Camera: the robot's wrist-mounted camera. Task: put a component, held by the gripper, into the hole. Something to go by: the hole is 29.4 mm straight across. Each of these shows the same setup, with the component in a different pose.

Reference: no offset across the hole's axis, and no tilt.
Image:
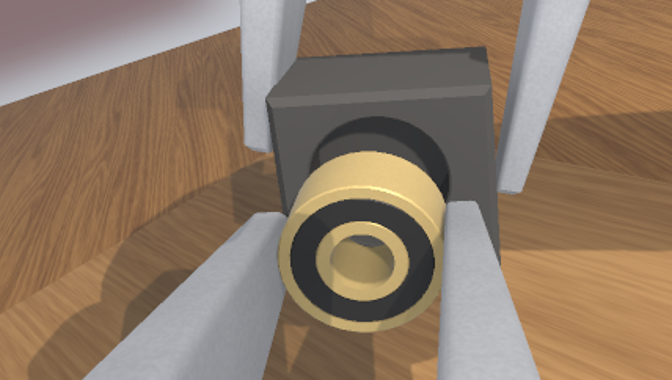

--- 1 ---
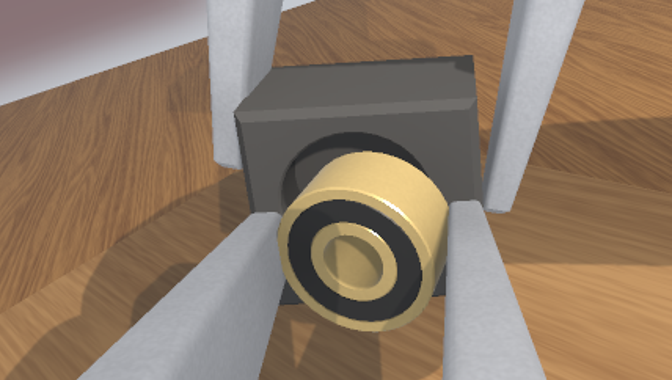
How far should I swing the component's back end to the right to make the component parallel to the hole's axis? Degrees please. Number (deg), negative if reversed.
14
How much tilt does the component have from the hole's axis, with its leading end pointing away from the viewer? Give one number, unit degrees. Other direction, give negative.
-5
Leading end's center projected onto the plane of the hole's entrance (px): [381, 207]
